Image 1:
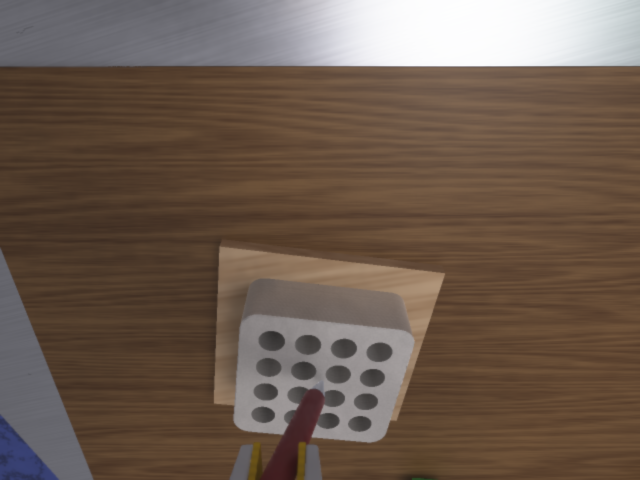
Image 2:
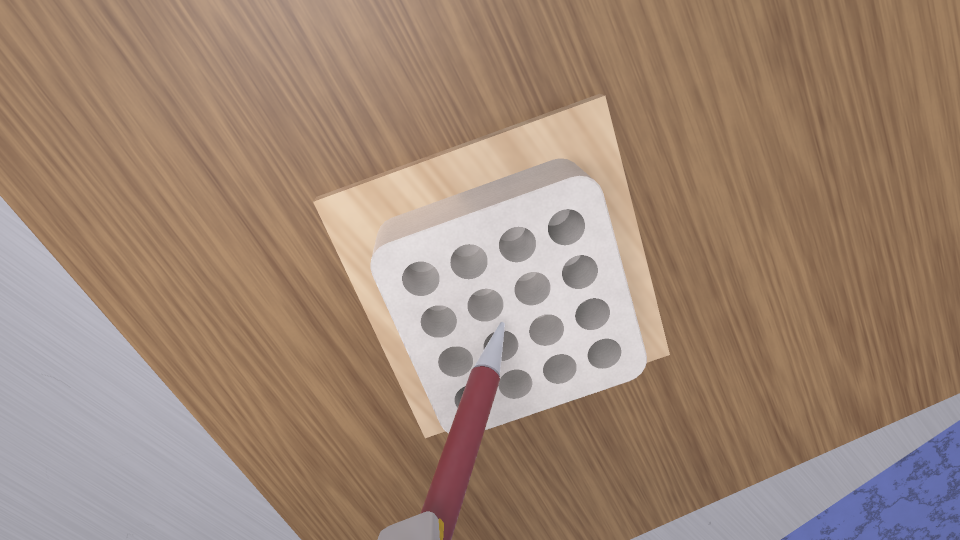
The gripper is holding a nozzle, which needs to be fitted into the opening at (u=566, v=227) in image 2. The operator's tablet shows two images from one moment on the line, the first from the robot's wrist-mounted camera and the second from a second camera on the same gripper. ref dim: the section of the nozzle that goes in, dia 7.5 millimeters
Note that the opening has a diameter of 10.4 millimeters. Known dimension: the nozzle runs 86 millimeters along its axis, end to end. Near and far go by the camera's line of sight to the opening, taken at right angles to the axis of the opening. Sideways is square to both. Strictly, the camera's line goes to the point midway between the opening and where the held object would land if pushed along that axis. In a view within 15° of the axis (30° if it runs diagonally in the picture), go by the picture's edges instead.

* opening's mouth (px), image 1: (359, 423)
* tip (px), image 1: (322, 381)
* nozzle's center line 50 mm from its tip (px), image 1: (296, 437)
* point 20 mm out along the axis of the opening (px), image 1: (363, 465)
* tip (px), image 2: (502, 323)
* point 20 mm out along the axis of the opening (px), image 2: (584, 252)
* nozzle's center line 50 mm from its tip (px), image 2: (449, 483)
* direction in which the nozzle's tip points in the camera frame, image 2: [0.27, -0.66, 0.70]
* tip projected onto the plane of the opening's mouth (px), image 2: (501, 320)
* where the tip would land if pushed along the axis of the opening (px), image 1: (322, 377)

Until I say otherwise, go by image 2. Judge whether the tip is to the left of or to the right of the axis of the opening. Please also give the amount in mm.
left, 27 mm

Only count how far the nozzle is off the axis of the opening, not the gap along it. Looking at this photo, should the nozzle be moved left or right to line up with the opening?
It should be moved right.

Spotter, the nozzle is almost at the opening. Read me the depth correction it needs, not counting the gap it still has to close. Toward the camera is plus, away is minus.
+18 mm

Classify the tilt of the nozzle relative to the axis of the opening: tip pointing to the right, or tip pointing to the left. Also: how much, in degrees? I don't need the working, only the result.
right, 27 degrees

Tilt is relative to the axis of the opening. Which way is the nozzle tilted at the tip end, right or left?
Right

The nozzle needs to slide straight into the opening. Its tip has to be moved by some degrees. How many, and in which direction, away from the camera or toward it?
12 degrees, away from the camera.

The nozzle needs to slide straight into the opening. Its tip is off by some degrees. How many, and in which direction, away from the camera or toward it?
12 degrees, toward the camera.

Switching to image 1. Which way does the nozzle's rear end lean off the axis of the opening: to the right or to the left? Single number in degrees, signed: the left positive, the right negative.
7

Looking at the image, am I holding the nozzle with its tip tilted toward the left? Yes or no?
No
